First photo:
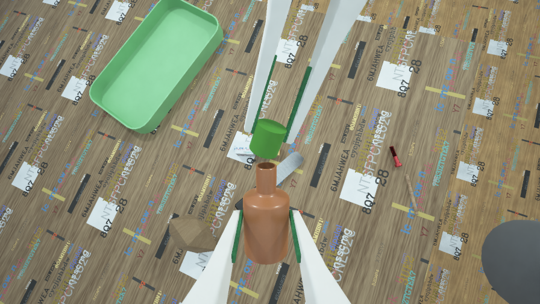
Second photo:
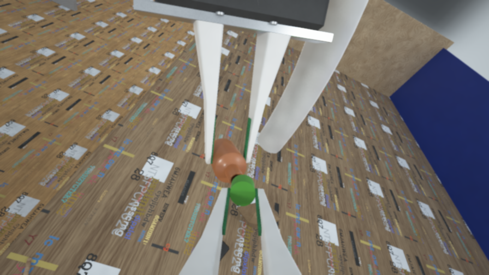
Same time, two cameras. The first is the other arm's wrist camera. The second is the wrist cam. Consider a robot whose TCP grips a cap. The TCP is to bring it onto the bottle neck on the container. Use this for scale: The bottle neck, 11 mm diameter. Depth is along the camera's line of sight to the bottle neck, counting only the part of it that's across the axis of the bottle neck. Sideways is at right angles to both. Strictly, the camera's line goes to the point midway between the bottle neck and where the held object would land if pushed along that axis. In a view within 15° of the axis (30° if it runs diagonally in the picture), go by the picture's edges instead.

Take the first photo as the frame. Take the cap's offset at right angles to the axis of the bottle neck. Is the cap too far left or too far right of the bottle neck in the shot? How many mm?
Left, 1.5 mm
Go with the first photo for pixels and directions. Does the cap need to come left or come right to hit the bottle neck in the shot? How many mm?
Right, 1.5 mm
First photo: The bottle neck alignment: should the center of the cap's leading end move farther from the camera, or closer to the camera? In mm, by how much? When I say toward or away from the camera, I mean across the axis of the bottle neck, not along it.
0.4 mm farther
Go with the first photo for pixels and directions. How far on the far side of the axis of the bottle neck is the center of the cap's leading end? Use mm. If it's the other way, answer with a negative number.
-0.4
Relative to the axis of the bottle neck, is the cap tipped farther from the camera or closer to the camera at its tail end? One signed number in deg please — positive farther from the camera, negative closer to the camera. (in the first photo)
-11
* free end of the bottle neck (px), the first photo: (266, 165)
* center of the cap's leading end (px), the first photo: (263, 150)
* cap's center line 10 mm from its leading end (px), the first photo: (269, 133)
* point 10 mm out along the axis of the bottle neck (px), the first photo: (266, 147)
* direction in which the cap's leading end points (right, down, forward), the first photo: [-0.31, 0.83, 0.47]
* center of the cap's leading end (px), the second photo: (242, 185)
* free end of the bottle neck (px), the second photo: (237, 180)
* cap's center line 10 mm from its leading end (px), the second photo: (242, 191)
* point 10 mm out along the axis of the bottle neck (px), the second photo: (241, 187)
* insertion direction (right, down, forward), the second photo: [-0.28, -0.31, 0.91]
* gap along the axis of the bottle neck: 8.3 mm
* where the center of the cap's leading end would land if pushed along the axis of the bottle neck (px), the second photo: (239, 179)
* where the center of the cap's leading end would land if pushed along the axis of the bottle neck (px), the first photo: (263, 165)
